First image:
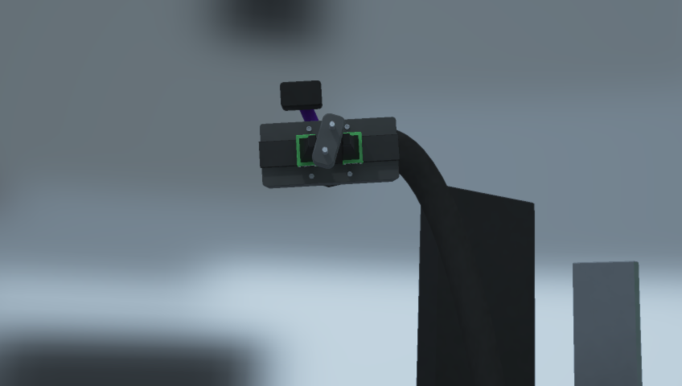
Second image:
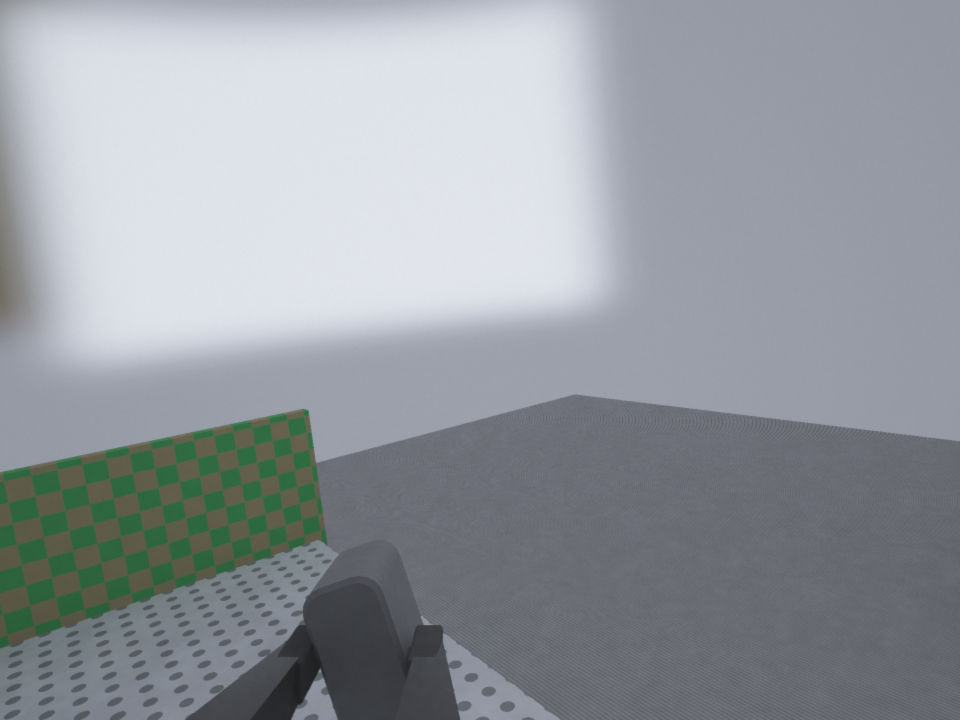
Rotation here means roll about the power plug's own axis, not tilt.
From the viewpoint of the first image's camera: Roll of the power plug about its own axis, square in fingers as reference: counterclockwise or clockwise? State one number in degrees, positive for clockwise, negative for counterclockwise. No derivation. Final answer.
18.9

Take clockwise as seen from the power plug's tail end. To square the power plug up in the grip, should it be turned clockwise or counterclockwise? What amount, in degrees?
Clockwise, 18.9°

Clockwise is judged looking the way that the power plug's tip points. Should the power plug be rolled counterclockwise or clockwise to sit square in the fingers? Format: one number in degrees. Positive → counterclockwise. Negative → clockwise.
-18.9

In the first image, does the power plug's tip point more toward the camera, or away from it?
Toward
